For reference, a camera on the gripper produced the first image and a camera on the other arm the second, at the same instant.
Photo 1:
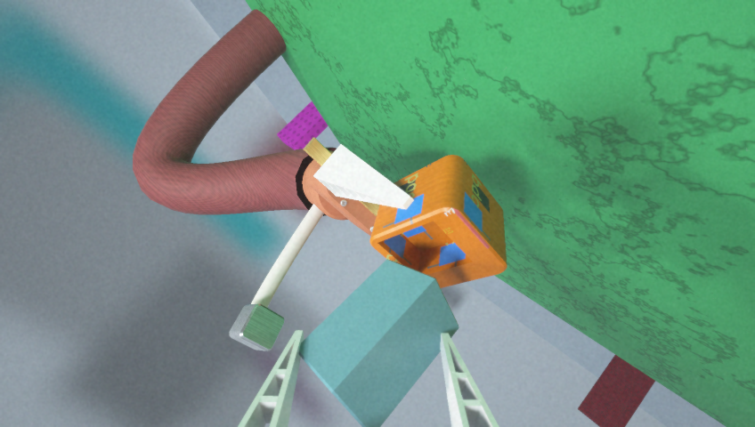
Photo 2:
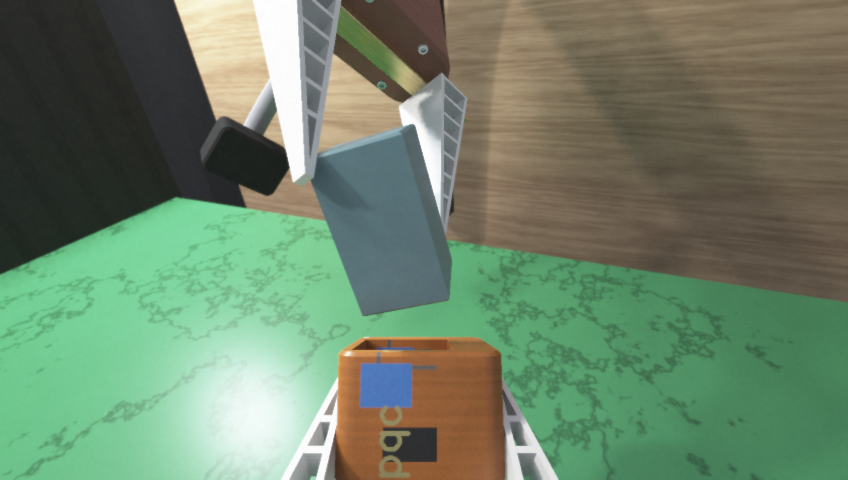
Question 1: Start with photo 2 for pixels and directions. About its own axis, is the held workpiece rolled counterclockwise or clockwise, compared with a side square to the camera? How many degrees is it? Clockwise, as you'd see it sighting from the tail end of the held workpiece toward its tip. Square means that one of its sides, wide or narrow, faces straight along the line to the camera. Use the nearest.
16 degrees clockwise

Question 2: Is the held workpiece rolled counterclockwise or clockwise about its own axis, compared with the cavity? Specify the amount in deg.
10 degrees clockwise

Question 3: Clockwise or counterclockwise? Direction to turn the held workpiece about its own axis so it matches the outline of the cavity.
counterclockwise

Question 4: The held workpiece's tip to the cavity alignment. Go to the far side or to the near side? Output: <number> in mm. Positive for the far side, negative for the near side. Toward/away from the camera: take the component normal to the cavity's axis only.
-0.1

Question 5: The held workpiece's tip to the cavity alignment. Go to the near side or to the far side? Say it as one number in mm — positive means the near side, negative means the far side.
0.1

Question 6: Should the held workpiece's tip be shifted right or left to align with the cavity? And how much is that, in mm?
2.4 mm left

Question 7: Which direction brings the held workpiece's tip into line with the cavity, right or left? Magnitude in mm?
2.4 mm left

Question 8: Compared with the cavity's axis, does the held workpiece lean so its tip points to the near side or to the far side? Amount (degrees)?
29 degrees to the far side

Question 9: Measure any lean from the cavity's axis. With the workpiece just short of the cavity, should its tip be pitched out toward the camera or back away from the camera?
Out toward the camera

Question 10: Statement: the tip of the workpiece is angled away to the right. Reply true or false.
true

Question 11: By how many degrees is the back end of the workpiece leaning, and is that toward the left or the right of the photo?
17°, toward the left.

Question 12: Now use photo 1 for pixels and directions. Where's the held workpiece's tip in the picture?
(423, 291)

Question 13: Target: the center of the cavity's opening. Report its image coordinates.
(424, 252)

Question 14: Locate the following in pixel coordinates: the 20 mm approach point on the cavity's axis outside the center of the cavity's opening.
(420, 285)

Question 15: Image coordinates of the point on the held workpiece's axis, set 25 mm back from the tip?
(387, 330)

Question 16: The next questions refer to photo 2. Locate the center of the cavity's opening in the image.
(404, 344)

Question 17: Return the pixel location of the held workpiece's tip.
(411, 287)

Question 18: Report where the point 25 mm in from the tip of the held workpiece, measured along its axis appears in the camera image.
(392, 229)

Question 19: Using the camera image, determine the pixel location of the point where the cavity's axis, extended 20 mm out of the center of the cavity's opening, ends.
(405, 291)

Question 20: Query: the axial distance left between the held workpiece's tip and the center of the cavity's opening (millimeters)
21.4

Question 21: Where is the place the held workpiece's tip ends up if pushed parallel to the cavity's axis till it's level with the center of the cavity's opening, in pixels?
(411, 344)

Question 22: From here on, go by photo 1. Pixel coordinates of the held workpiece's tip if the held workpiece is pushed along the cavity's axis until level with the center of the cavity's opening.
(427, 254)
